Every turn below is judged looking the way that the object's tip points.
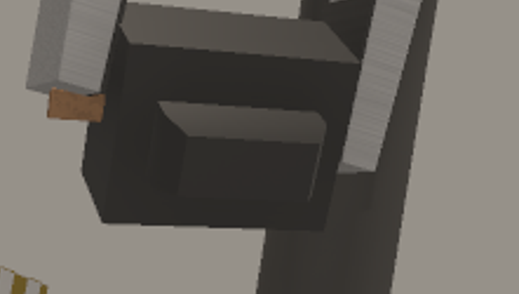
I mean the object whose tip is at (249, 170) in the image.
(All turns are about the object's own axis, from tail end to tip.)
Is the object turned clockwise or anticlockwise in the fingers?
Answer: Clockwise
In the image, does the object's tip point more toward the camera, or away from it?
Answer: Toward
